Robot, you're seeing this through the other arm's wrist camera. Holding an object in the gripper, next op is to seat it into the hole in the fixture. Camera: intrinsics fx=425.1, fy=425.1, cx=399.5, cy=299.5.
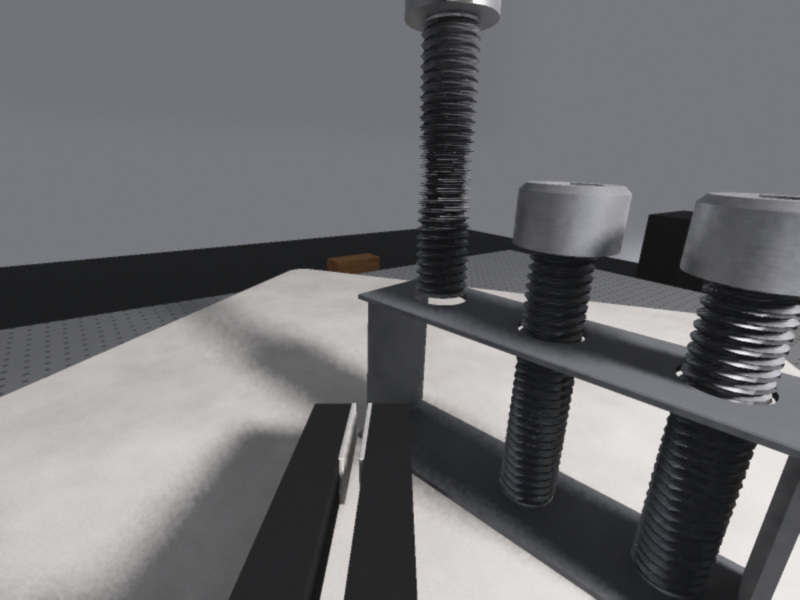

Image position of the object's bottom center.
(440, 292)
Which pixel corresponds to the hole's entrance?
(439, 296)
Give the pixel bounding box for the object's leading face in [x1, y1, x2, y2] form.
[417, 286, 464, 298]
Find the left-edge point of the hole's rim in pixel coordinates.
(412, 294)
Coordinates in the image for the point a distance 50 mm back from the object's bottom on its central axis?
(446, 156)
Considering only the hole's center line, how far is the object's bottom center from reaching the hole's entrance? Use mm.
3 mm
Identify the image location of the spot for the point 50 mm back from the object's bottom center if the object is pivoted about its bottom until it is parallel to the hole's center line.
(449, 156)
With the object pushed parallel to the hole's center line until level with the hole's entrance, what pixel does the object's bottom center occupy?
(440, 298)
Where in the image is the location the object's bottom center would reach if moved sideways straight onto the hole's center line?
(440, 290)
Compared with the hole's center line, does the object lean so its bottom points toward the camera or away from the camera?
toward
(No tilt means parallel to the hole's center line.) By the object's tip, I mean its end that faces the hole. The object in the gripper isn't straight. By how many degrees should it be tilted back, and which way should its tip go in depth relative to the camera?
2°, tip away from the camera
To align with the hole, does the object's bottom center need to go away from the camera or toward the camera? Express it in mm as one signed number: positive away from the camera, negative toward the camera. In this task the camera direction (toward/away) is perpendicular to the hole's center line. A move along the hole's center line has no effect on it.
3
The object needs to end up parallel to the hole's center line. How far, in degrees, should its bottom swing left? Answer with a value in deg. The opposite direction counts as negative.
1
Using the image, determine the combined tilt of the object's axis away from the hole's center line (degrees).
3 degrees
